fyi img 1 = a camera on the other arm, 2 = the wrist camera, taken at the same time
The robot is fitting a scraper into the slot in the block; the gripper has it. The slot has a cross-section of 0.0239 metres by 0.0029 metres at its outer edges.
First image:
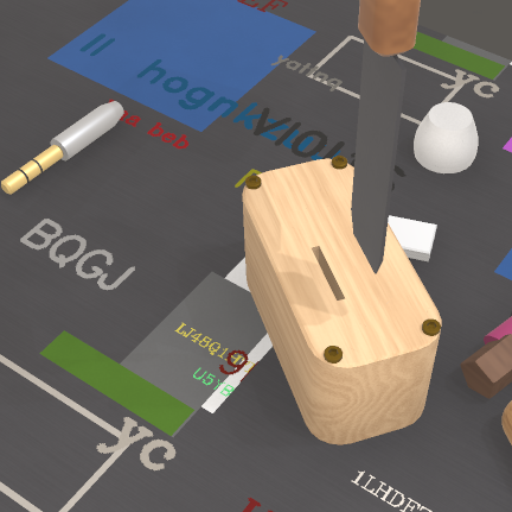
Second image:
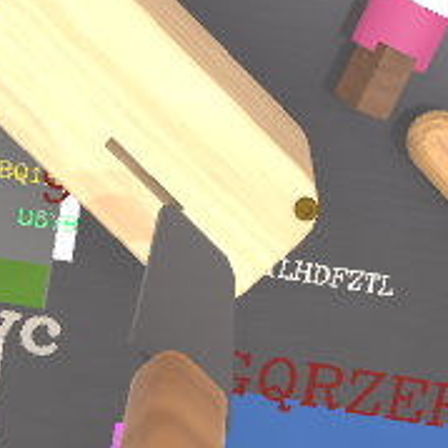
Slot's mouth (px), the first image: (327, 272)
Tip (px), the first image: (364, 253)
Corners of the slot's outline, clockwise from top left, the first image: (310, 247), (319, 245), (345, 298), (336, 300)
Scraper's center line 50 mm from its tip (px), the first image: (378, 117)
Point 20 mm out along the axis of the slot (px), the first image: (330, 228)
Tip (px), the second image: (199, 230)
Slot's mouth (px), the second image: (144, 176)
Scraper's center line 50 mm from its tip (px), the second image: (187, 329)
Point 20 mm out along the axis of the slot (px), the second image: (136, 204)
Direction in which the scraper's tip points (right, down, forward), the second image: [-0.03, -0.22, 0.97]
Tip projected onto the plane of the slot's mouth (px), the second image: (202, 199)
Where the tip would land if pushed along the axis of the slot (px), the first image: (360, 298)
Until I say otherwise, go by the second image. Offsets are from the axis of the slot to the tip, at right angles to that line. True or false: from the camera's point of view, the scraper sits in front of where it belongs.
False
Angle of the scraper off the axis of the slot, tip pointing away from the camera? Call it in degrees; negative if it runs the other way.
0
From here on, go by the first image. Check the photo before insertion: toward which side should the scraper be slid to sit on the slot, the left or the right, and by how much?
The left, 10.8 mm
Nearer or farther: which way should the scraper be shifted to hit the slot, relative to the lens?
Farther
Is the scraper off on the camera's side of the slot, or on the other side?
the camera's side
